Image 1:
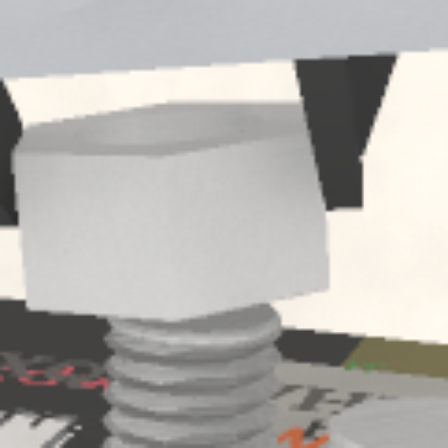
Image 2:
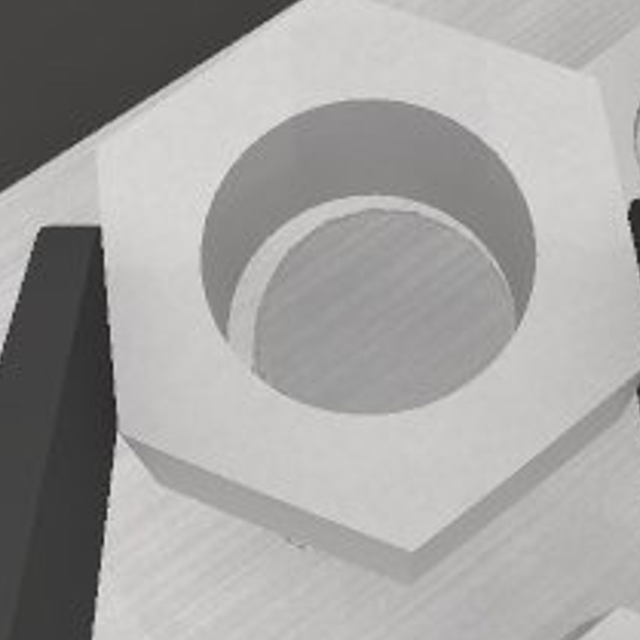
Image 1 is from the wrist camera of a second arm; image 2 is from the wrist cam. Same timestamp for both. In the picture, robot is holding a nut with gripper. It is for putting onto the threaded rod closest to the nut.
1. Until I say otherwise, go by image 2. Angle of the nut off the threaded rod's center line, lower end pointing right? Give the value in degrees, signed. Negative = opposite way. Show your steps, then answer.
Lower end at (372, 329)
20 mm back along its center line: (368, 253)
If it were straight, that would be at (395, 253)
The difference has a component of 25.7 px left
At about 13.73 px/mm, that's 25.7 / 13.73 = 1.9 mm
Its top leans asin(1.9 / 20) = 5° that way, so its lower end points right
Answer: 5
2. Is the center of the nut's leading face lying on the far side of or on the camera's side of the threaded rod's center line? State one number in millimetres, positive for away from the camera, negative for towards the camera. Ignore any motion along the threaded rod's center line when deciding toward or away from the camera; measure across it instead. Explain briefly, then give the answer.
Image 2: lower end at (372, 329), threaded rod at (389, 329)
Image 1: lower end at (179, 279), threaded rod at (194, 310)
Let g be the gap along the axis, d the offset away from image 2's camera, and s the offset to the right in image 2
s ≈ -1.4 mm
In image 2 it looks -0.4 mm out along the axis: 0.29 g + 0.96 d + 0.02 s = -0.4
In image 1 it looks 3.9 mm out along the axis: 0.97 g + 0.24 d - 0.11 s = 3.9
Solving: g = 4.3 mm, d = -1.7 mm
Answer: -1.7
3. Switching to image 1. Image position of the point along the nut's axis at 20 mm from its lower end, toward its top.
(168, 130)
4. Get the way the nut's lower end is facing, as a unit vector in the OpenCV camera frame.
[0.09, 0.96, 0.26]
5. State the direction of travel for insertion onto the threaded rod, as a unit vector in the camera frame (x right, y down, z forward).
[-0.01, 0.96, 0.28]
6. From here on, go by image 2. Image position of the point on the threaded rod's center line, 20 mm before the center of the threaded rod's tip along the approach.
(414, 256)
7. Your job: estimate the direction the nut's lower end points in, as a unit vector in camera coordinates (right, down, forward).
[0.06, 0.49, 0.87]
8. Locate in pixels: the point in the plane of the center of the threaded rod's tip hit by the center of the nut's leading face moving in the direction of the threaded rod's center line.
(367, 343)
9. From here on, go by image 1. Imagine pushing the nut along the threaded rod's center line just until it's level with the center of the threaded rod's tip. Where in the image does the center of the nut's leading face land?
(178, 311)
